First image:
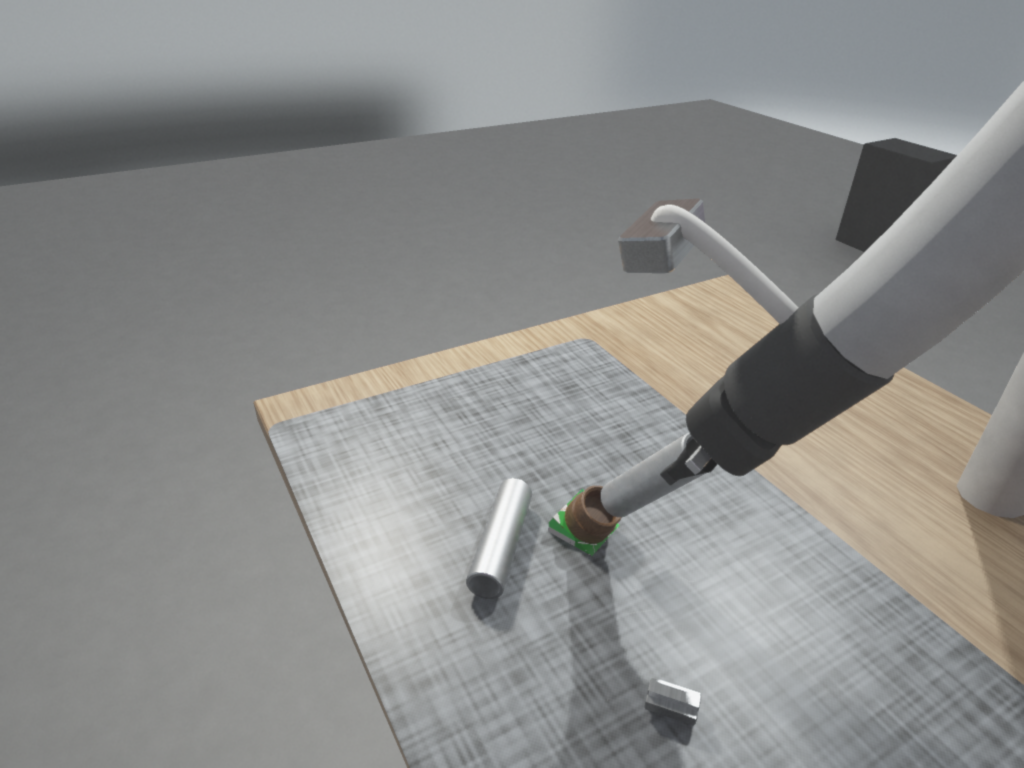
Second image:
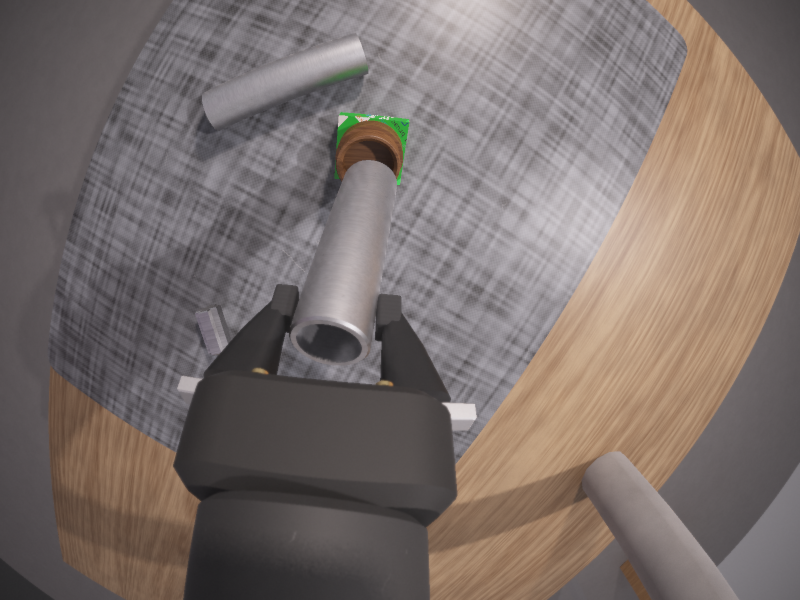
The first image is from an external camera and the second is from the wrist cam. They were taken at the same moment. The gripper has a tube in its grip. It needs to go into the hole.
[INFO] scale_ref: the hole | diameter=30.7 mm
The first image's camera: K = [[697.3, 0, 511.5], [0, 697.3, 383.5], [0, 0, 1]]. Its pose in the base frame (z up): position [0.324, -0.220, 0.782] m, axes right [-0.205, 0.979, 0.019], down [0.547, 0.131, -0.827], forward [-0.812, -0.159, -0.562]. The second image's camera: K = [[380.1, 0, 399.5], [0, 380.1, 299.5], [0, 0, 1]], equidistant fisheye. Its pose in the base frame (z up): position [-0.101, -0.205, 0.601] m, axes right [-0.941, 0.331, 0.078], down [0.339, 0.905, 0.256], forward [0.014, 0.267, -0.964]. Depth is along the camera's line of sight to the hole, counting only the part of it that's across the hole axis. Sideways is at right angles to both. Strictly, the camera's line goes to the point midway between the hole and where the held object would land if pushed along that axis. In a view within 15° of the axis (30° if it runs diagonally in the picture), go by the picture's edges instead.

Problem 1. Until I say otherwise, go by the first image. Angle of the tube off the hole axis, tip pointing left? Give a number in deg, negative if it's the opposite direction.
9
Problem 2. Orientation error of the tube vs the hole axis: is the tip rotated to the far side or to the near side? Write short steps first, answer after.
Tip at (616, 499)
50 mm back along its center line: (651, 479)
If it were straight, that would be at (647, 468)
The difference has a component of 3.7 px to the near side
At about 0.93 px/mm, that's 3.7 / 0.93 = 4.0 mm
Its rear end leans asin(4.0 / 50) = 5° that way, so its tip points to the far side
So: Far side
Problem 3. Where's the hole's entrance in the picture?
(602, 505)
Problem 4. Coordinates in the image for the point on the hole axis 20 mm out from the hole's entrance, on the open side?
(613, 493)
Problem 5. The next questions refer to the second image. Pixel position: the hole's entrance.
(368, 166)
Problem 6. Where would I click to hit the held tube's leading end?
(370, 183)
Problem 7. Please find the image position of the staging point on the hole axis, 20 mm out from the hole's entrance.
(366, 178)
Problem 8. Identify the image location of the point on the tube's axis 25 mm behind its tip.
(363, 208)
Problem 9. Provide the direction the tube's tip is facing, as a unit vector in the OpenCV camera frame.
[0.08, -0.75, 0.66]
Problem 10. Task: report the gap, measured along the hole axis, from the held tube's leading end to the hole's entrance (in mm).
14.9
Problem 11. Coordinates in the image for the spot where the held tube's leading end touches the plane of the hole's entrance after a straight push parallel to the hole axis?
(371, 174)
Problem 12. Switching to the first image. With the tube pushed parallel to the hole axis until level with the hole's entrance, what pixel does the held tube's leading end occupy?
(608, 507)
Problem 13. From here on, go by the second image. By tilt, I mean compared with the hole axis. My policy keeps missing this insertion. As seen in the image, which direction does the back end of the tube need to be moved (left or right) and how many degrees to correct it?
Right, 5 degrees
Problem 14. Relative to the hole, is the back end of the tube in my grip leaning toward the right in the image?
No
